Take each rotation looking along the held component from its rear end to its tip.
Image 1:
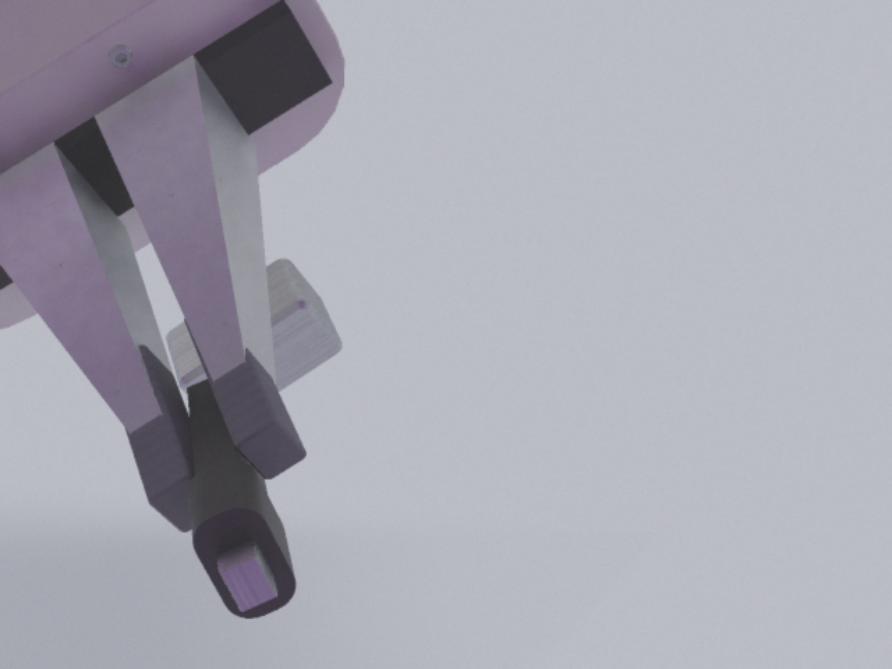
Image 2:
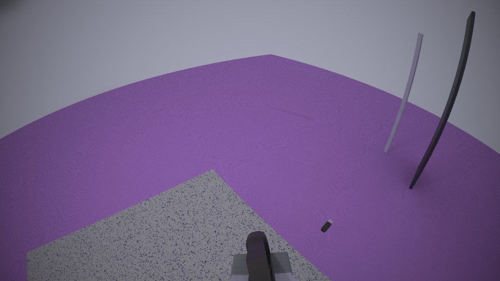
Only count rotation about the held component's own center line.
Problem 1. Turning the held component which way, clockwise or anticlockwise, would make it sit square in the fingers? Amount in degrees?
Clockwise, 9 deg
